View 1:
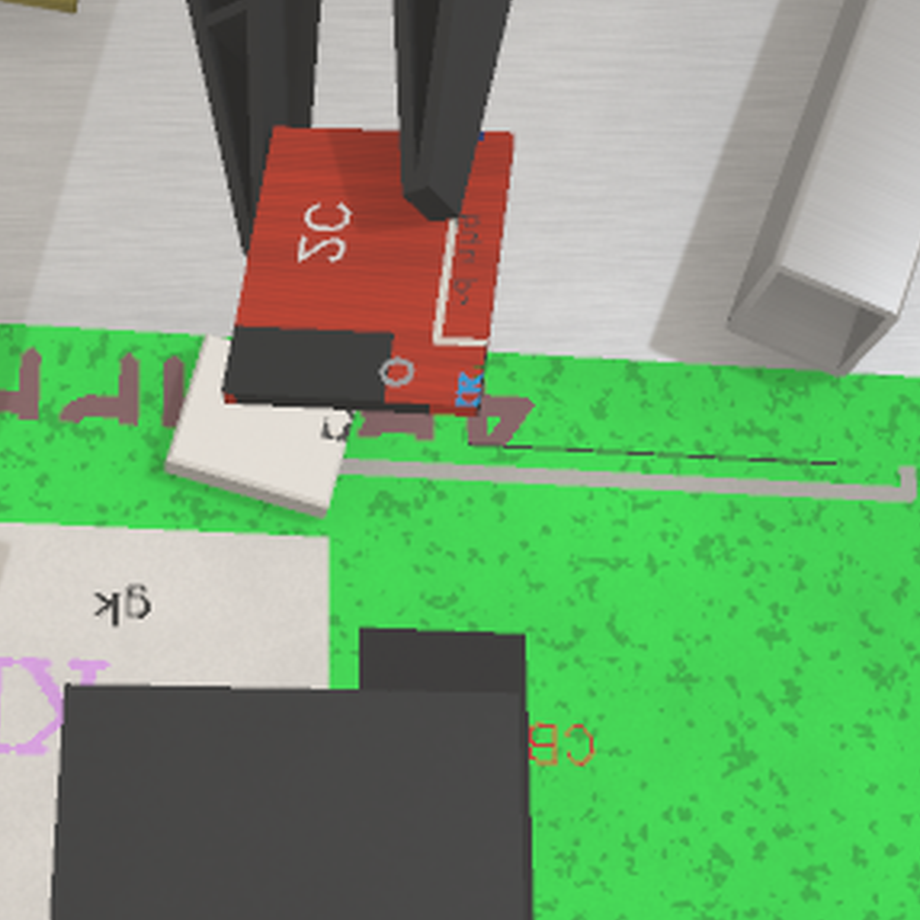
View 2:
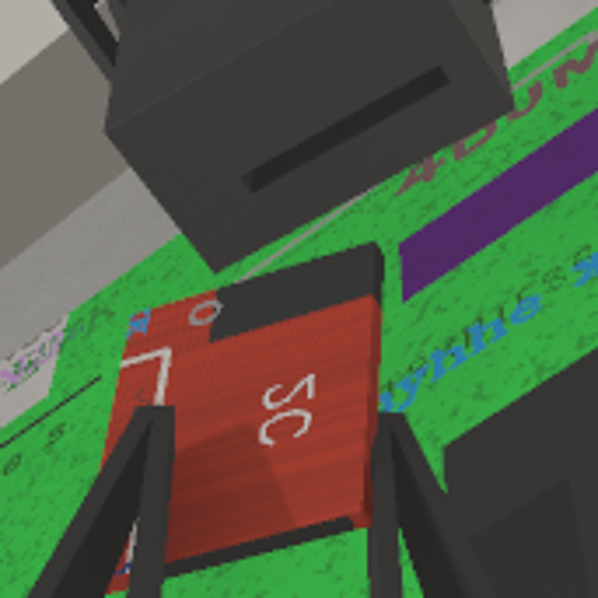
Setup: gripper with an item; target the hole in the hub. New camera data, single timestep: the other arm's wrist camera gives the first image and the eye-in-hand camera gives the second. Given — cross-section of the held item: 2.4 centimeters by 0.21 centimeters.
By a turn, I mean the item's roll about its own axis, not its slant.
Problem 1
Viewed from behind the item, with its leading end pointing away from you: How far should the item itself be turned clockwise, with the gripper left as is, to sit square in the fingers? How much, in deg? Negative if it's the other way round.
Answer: 26
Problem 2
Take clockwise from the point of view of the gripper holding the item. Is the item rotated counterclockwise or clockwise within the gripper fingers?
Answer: counterclockwise
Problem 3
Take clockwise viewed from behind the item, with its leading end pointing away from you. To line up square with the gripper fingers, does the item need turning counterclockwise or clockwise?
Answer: clockwise
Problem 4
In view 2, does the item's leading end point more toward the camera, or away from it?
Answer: away
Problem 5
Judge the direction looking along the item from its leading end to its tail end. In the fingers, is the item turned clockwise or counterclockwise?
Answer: clockwise
